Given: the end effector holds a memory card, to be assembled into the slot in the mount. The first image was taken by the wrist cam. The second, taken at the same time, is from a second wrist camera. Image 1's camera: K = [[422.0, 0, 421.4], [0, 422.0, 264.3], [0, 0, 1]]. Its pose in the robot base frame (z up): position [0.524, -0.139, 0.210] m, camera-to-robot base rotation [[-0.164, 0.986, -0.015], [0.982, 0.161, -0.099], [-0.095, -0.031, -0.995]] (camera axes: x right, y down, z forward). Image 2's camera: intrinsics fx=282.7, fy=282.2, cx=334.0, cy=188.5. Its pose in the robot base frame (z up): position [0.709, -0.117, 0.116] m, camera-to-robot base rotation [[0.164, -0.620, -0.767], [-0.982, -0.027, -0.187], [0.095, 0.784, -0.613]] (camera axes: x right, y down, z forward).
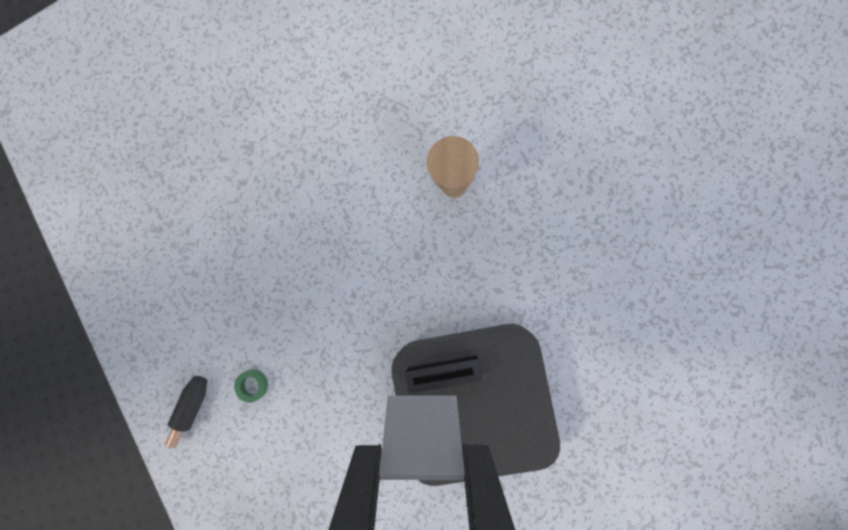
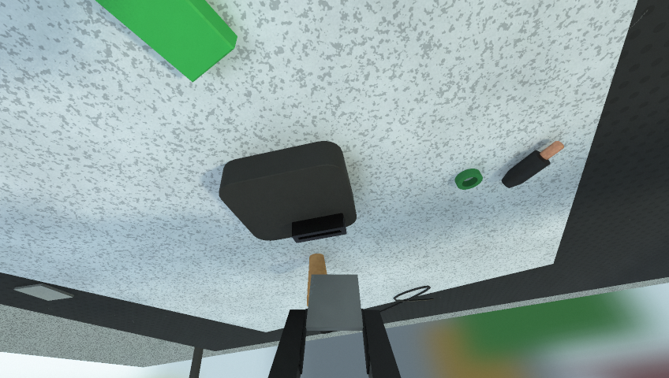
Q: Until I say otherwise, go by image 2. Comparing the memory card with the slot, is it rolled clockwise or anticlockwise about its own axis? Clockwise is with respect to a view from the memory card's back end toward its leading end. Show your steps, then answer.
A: Across its leading end, its midline runs from (311, 275) to (357, 275)
Matched to the slot, that would run from (312, 279) to (357, 272)
So it's rolled about 12° clockwise
Final answer: clockwise
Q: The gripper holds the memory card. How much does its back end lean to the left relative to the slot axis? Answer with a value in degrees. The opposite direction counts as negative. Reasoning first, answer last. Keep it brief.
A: Leading end at (334, 275)
30 mm back along its center line: (334, 325)
If it were straight, that would be at (340, 339)
The difference has a component of 5.3 px to the left
At about 2.27 px/mm, that's 5.3 / 2.27 = 2.3 mm
Its back end leans asin(2.3 / 30) = 4° that way, so its leading end points to the right
Final answer: 4
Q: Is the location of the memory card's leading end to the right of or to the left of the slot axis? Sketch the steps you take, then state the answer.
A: Leading end at (334, 275), slot at (319, 235)
Gap along the axis ≈ 25.4 mm
Pushed straight in, it lands at (330, 233)
Its miss has a component of 10.8 px to the right
Scale that way ≈ 1.73 px/mm
Offset = 10.8 / 1.73 = 6.2 mm
Final answer: right
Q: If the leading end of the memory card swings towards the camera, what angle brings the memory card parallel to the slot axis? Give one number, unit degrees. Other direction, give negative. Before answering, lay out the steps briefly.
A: If it were straight, the memory card would be seen about 69° from end-on
It's seen about 42° from end-on
Its back end leans 69 - 42 = 27° nearer to the camera, so its leading end points further from the camera
Final answer: 27
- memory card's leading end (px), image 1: (421, 397)
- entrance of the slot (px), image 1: (442, 376)
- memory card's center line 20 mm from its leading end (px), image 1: (421, 443)
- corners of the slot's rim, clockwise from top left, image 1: (412, 378), (472, 367), (473, 375), (413, 385)
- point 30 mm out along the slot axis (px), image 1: (438, 397)
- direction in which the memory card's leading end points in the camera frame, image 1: [0.00, -0.42, 0.91]
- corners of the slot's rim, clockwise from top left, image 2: (298, 237), (340, 230), (341, 232), (299, 240)
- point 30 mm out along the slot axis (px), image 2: (323, 286)
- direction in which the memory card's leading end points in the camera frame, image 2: [0.00, -0.42, 0.91]
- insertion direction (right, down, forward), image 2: [-0.10, -0.78, 0.61]
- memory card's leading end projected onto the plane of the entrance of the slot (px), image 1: (427, 380)
